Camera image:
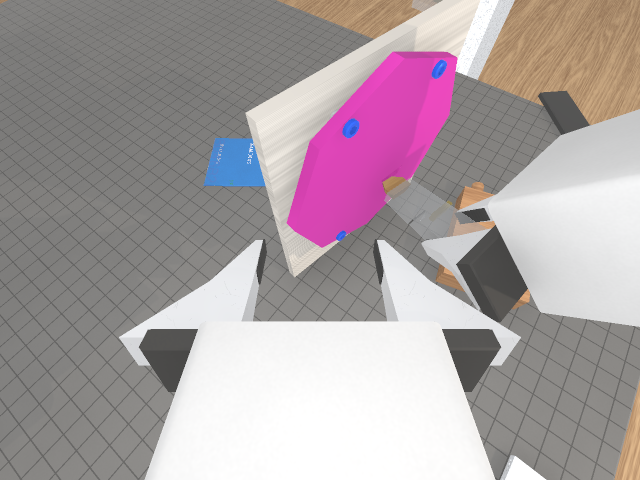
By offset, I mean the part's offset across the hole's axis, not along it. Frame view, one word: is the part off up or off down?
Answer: down

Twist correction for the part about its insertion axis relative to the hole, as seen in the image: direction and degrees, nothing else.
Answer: counterclockwise 11°

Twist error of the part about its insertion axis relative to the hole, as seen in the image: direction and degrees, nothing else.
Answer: clockwise 11°

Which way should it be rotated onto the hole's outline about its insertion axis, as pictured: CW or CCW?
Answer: CCW
